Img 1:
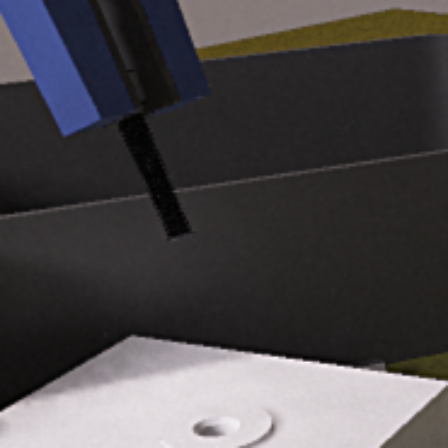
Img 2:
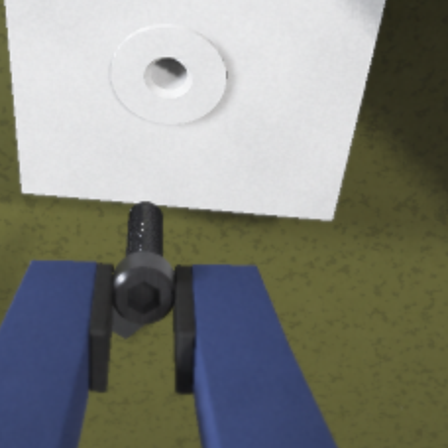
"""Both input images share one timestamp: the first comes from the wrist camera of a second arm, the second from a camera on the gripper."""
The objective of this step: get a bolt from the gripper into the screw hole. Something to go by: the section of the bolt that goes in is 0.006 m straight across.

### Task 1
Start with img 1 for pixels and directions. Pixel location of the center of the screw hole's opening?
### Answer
(216, 426)
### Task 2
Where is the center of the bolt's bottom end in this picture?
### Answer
(181, 237)
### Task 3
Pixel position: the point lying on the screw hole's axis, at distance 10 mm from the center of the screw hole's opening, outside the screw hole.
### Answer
(209, 382)
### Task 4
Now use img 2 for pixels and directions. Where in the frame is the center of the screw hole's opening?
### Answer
(168, 77)
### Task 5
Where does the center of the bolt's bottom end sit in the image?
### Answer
(145, 216)
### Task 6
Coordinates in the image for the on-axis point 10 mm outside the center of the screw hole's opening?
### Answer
(164, 109)
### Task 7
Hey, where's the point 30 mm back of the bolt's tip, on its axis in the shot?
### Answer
(143, 295)
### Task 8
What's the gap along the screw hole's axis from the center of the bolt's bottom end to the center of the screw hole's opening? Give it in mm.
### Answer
40 mm
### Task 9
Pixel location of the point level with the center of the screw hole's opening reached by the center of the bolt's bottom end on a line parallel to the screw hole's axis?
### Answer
(165, 74)
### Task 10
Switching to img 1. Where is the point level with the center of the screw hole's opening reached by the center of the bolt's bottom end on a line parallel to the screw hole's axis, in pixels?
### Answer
(211, 427)
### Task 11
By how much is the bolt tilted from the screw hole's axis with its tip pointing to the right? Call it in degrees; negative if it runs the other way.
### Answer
15
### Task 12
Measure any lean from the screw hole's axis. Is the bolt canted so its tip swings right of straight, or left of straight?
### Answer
Right
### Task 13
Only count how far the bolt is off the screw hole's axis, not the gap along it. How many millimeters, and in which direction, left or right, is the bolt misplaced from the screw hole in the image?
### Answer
1 mm, left
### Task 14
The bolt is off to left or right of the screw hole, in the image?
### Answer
Left
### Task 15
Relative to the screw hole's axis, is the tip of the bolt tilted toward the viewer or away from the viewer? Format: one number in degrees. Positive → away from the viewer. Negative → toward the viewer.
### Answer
-17
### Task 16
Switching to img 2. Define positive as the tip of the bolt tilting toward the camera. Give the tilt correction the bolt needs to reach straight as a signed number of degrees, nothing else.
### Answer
22
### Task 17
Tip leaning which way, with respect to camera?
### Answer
Away from the camera.
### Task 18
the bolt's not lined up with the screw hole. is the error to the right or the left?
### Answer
to the left
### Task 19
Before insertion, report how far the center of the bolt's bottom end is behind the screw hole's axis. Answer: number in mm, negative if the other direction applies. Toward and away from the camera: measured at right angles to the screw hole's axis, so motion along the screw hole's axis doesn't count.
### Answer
-1
